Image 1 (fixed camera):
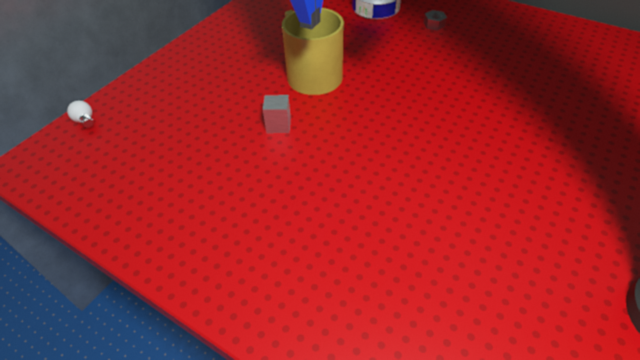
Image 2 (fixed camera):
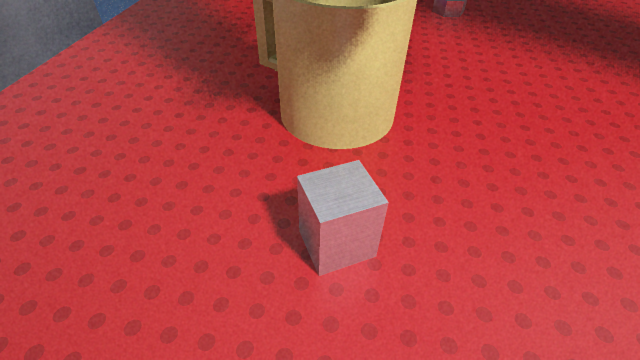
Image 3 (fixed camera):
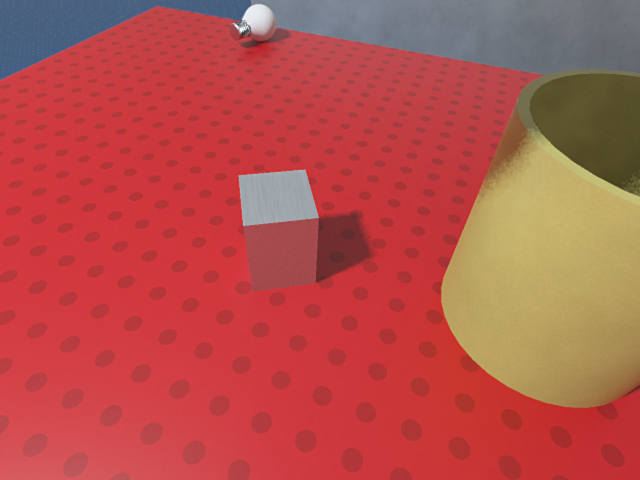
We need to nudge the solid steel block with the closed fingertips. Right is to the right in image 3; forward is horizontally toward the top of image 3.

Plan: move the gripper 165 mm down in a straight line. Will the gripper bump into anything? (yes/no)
yes
